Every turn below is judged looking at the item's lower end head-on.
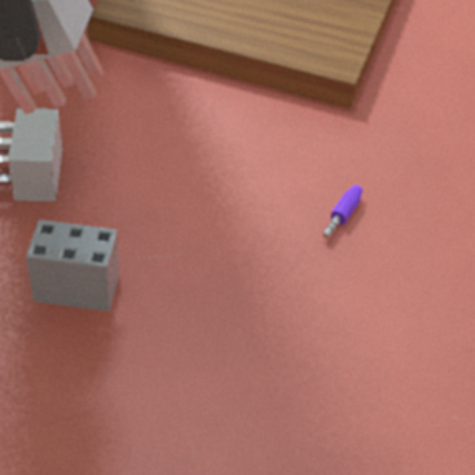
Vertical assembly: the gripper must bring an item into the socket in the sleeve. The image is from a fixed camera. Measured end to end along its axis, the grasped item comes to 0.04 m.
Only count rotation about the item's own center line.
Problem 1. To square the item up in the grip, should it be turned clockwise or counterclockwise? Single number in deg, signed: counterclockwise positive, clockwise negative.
2.2
